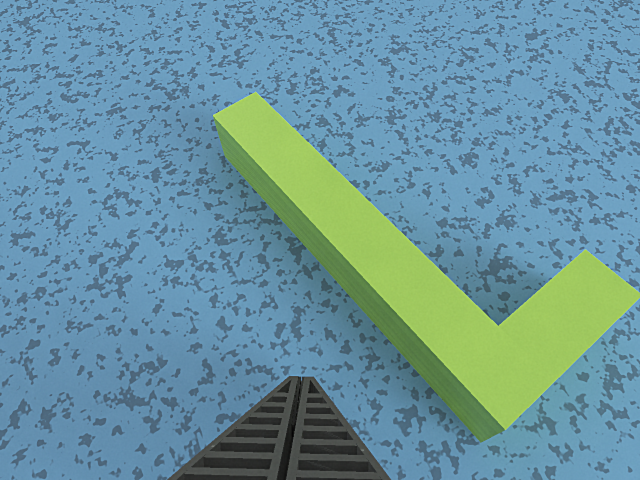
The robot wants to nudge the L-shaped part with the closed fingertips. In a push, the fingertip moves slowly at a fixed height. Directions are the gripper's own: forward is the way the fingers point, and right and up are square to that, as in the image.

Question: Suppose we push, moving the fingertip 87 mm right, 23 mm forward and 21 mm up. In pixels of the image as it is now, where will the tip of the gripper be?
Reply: (572, 296)

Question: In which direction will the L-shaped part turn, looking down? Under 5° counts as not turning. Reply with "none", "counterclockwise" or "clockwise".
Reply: counterclockwise

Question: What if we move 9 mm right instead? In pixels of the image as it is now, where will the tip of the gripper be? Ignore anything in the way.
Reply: (331, 389)
